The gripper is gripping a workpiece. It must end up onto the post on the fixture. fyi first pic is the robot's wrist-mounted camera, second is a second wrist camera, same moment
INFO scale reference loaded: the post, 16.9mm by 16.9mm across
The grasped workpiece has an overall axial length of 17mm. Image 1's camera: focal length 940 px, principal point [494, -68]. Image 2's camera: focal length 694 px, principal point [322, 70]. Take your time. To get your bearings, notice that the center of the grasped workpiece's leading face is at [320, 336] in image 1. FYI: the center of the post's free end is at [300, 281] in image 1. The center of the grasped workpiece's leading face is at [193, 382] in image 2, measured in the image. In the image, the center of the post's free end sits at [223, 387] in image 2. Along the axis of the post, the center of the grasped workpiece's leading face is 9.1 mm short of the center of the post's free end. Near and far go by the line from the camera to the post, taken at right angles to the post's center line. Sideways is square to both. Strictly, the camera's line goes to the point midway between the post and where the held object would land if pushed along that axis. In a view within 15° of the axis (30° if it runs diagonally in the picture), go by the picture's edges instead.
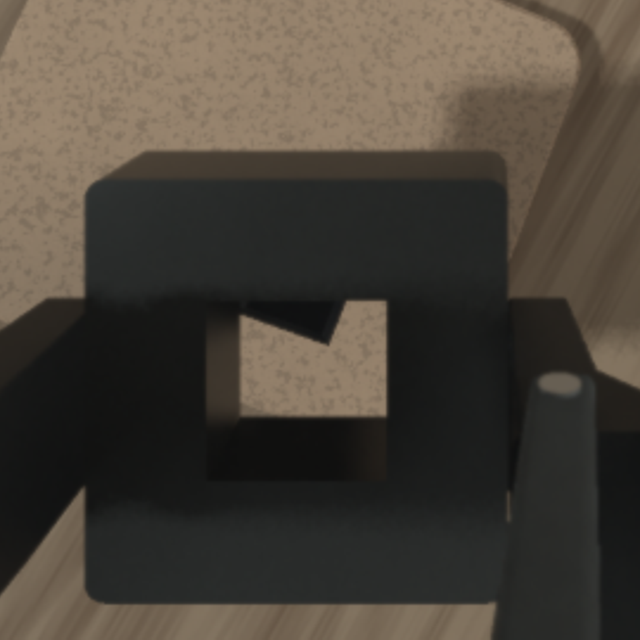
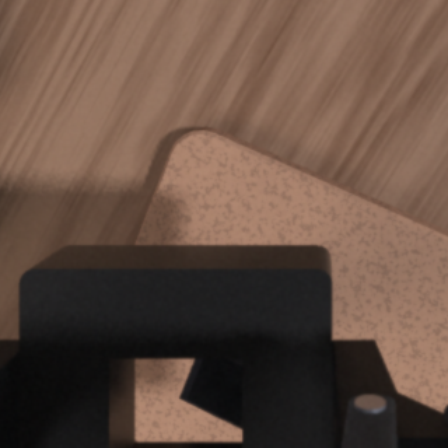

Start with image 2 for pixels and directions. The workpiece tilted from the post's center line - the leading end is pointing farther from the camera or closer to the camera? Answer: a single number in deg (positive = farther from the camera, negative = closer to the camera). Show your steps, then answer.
If it were straight, the workpiece would be seen about 34° from end-on
It's seen about 26° from end-on
Its back end leans 34 - 26 = 8° closer to the camera, so its leading end points farther from the camera
Answer: 8
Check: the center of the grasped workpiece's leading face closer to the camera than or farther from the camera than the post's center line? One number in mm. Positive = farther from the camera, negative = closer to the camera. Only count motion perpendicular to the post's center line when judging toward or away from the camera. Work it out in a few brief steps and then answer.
Image 2: leading end at [193, 382], post at [223, 387]
Image 1: leading end at [320, 336], post at [300, 281]
Let g be the gap along the axis, d the offset away from image 2's camera, and s the offset to the right in image 2
s ≈ -5.8 mm
In image 2 it looks 2.3 mm out along the axis: 0.55 g + 0.83 d + 0.03 s = 2.3
In image 1 it looks 7.5 mm out along the axis: 0.27 g - 0.88 d - 0.38 s = 7.5
Solving: g = 9.3 mm, d = -3.2 mm
Answer: -3.2
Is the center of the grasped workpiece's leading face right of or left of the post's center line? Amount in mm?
5.8 mm left
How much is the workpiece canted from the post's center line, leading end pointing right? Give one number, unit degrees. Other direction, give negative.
-6
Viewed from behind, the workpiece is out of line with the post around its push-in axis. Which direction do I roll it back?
Clockwise
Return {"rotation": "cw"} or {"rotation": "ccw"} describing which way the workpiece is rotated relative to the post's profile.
{"rotation": "ccw"}
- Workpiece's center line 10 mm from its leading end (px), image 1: [306, 367]
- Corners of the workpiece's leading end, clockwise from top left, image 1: [132, 149], [507, 149], [507, 523], [132, 523]
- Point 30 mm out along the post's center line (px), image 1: [290, 347]
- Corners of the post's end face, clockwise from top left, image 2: [206, 349], [260, 375], [239, 425], [186, 399]
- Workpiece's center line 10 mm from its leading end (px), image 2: [183, 406]
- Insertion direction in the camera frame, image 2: [0.16, -0.08, 0.98]
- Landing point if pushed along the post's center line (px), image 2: [207, 361]
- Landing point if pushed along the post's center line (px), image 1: [321, 317]
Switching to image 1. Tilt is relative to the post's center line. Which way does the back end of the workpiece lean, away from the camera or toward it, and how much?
Away from the camera, 5 degrees.
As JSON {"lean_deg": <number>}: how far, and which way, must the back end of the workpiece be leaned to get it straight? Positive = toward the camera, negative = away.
{"lean_deg": 5}
